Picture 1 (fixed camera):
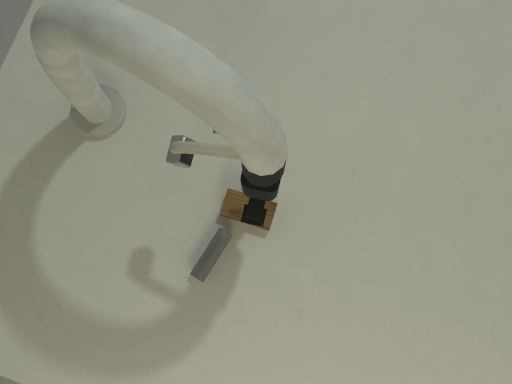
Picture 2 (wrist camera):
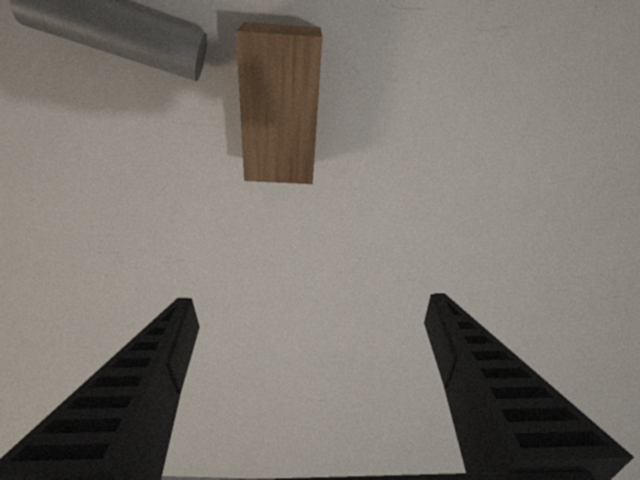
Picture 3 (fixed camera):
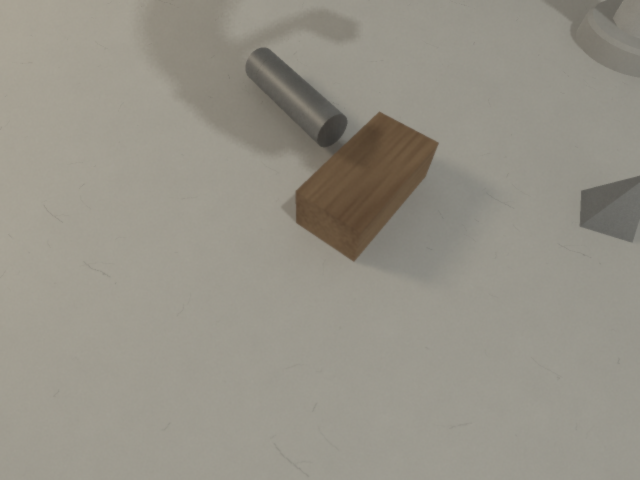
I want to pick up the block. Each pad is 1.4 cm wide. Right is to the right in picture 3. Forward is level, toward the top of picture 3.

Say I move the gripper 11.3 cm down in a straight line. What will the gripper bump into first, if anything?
Nothing
